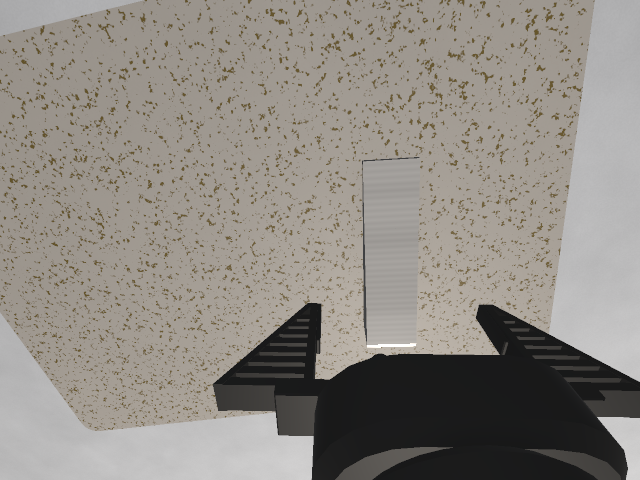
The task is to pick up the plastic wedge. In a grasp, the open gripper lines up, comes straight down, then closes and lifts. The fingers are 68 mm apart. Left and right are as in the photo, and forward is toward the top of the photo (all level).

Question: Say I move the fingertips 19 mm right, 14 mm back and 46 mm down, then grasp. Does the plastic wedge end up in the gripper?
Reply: Yes

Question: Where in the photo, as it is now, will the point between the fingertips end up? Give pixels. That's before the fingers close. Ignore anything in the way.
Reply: (413, 281)

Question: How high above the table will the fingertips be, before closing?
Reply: 6 mm
